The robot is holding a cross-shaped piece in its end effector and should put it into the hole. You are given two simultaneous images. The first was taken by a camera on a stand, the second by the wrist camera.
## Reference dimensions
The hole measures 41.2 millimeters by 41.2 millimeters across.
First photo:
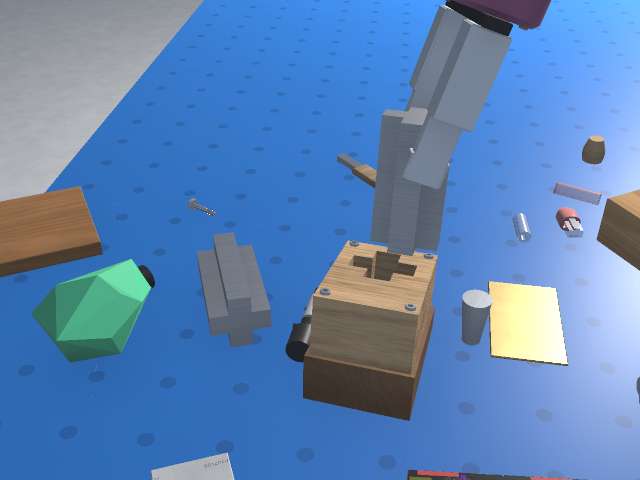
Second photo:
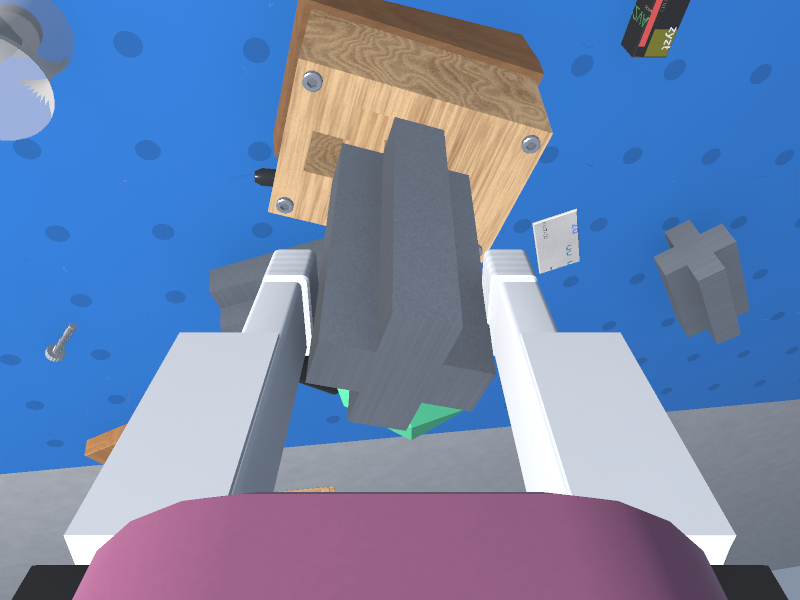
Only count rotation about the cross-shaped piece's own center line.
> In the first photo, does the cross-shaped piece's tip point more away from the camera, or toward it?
away
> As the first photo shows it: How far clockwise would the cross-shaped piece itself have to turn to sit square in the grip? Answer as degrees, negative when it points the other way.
-17
